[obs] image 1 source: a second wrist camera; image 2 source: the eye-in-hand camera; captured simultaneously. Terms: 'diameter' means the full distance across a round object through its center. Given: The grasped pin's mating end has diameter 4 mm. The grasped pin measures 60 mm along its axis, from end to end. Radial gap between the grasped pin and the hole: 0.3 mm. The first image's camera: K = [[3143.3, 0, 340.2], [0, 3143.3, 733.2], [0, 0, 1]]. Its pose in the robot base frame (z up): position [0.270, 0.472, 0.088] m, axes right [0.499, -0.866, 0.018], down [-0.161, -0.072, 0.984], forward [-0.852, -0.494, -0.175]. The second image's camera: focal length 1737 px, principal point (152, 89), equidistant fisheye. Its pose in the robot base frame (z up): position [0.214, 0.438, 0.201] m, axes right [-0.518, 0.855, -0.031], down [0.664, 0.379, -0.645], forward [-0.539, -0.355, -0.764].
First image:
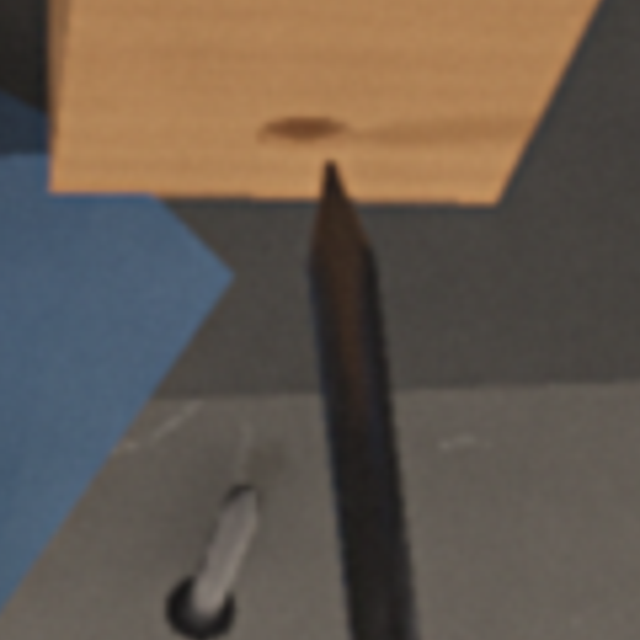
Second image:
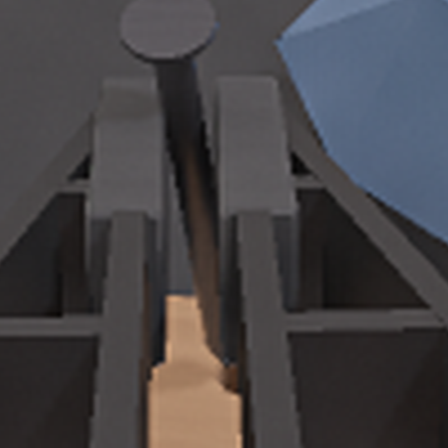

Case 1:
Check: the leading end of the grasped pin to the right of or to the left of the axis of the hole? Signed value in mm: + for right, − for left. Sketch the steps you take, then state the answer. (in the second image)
Tip at (226, 366), hole at (237, 375)
Gap along the axis ≈ 1.4 mm
Pushed straight in, it lands at (226, 372)
Its miss has a component of 11.6 px left
Scale that way ≈ 8.38 px/mm
Offset = 11.6 / 8.38 = 1.4 mm
Final answer: -1.4
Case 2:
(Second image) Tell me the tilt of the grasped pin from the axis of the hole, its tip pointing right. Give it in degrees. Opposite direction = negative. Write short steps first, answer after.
Tip at (226, 366)
50 mm back along its center line: (179, 94)
If it were straight, that would be at (227, 96)
The difference has a component of 47.9 px left
At about 10.43 px/mm, that's 47.9 / 10.43 = 4.6 mm
Its rear end leans asin(4.6 / 50) = 5° that way, so its tip points right
Final answer: 5
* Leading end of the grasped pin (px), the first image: (329, 161)
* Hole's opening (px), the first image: (305, 135)
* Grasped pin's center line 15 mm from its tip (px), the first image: (358, 412)
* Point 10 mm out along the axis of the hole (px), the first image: (308, 302)
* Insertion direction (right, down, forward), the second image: [0.03, 0.65, 0.76]
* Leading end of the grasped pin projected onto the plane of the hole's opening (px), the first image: (329, 137)
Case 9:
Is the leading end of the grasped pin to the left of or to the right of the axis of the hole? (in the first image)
Right
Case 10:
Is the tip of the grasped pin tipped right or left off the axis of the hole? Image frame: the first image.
Left
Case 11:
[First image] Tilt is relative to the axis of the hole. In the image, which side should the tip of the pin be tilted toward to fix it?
Right
